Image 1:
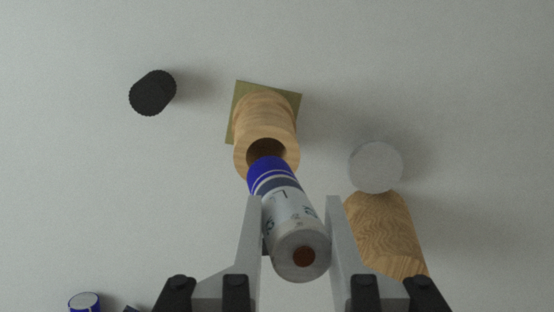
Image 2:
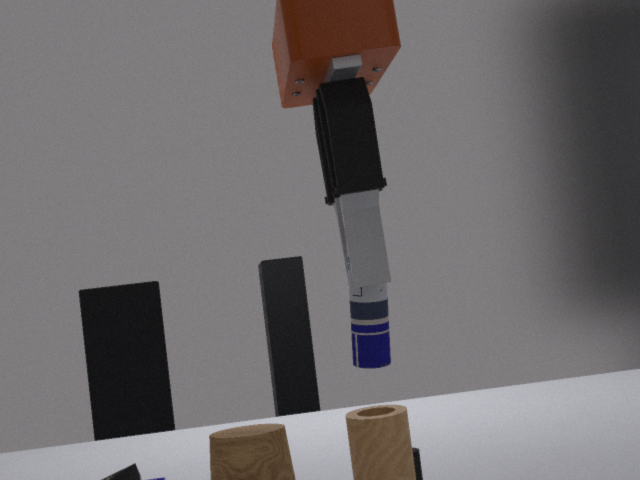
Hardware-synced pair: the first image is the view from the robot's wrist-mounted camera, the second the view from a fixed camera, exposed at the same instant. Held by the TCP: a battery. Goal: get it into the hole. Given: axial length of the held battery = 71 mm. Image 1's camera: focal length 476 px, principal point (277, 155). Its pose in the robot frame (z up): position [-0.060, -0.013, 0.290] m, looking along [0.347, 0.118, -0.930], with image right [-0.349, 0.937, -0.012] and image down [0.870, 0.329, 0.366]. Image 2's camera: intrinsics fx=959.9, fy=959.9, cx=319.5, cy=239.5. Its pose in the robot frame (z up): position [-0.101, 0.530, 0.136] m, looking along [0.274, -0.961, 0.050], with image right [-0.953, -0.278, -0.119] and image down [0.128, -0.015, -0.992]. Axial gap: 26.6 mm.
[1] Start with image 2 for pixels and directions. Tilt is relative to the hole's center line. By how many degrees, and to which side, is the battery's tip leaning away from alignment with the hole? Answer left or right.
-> 4.3 degrees, left
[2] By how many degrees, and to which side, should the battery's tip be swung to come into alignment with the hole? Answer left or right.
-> 4.3 degrees, right
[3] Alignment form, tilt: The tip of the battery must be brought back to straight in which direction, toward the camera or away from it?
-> The tip must be brought back 6.2° toward the camera.
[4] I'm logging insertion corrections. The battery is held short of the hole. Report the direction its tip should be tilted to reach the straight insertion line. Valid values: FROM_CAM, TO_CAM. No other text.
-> TO_CAM
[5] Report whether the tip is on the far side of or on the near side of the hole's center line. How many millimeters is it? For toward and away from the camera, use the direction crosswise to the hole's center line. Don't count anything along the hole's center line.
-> 0 mm
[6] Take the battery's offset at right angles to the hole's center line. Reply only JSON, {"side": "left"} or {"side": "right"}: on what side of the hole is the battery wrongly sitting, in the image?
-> {"side": "right"}
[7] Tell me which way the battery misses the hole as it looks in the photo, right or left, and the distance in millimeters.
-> Right, 1 millimeter
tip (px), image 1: (269, 177)
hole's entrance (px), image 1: (266, 157)
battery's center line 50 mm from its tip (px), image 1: (291, 227)
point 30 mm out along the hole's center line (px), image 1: (269, 182)
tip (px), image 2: (371, 363)
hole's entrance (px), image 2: (376, 411)
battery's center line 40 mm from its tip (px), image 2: (368, 292)
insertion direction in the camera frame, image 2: [0.13, 0.99, 0.02]
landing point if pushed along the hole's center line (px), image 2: (378, 411)
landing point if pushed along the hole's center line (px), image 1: (266, 155)
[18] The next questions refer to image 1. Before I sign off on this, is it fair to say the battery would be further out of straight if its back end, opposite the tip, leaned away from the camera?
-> No
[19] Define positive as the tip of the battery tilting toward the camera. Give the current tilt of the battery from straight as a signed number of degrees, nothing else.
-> -3.0
